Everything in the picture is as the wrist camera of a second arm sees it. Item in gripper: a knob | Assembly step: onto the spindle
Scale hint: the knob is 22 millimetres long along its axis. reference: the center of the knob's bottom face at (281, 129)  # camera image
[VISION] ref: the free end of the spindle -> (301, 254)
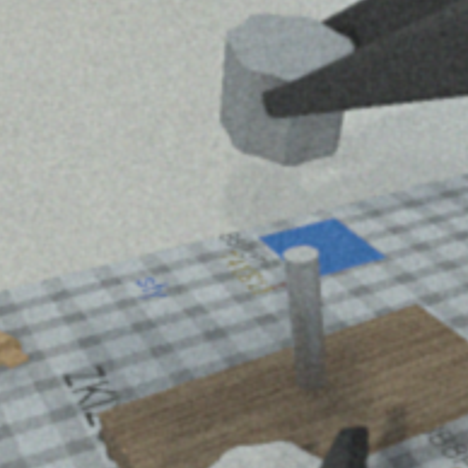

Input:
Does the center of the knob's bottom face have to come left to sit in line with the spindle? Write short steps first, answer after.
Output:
Bottom at (281, 129), spindle at (301, 254)
Gap along the axis ≈ 33.2 mm
Pushed straight on, it lands at (292, 252)
Its miss has a component of 8.4 px left
Scale that way ≈ 3.87 px/mm
Offset = 8.4 / 3.87 = 2.2 mm
Answer: no
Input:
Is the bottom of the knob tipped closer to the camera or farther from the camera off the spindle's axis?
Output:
farther
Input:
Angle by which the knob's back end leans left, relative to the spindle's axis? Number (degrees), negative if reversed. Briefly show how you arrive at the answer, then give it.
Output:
Bottom at (281, 129)
20 mm back along its center line: (290, 56)
If it were straight, that would be at (273, 45)
The difference has a component of 15.8 px right
At about 4.38 px/mm, that's 15.8 / 4.38 = 3.6 mm
Its back end leans asin(3.6 / 20) = 10° that way, so its bottom points left
Answer: -10
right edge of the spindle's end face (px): (318, 252)
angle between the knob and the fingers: 63°
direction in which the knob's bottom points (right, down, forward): [-0.20, 0.67, 0.72]
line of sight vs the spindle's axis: 64°
